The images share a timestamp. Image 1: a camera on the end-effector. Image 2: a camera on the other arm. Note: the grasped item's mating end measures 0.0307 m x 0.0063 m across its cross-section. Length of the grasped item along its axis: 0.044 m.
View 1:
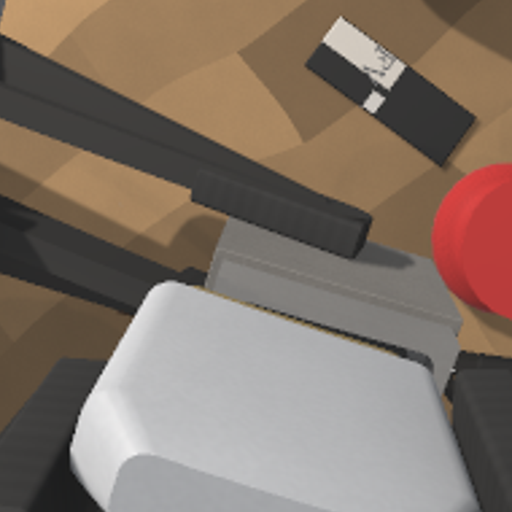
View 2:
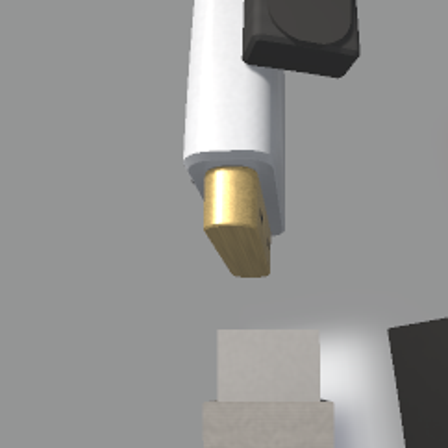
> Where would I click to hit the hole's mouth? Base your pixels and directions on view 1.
(328, 350)
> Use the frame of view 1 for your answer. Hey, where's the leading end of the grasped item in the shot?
(287, 341)
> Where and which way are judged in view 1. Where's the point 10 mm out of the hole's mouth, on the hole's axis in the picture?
(330, 378)
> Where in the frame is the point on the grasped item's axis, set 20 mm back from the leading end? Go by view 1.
(283, 410)
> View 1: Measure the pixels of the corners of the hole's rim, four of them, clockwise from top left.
(229, 296), (439, 357), (422, 399), (215, 340)
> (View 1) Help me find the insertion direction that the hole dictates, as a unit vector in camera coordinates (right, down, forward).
[-0.01, -0.15, 0.99]
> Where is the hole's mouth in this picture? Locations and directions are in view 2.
(271, 342)
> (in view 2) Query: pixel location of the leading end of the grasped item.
(242, 256)
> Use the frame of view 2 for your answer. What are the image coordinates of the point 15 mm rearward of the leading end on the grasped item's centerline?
(243, 156)
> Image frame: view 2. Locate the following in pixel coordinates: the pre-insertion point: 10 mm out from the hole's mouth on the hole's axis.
(271, 275)
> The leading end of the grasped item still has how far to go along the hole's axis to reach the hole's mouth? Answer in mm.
11.3 mm
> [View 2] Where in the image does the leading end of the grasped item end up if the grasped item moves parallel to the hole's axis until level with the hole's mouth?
(241, 338)
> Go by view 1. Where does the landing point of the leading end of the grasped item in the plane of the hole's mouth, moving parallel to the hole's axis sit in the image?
(289, 311)
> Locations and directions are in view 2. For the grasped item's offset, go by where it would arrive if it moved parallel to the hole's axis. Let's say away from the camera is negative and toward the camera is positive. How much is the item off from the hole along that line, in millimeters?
+6.8 mm
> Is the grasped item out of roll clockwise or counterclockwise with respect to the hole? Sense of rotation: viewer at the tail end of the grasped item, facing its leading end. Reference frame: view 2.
clockwise
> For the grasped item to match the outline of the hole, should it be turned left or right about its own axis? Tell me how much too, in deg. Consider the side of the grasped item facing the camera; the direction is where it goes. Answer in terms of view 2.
2° right
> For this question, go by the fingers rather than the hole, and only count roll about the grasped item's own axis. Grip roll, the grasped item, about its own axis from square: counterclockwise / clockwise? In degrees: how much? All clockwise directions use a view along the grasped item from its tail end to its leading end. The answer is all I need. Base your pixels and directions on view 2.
19° clockwise
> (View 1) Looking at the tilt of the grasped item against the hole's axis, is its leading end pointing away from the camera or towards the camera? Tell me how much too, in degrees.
0°
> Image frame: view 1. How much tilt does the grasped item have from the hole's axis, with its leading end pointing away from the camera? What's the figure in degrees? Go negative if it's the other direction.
0
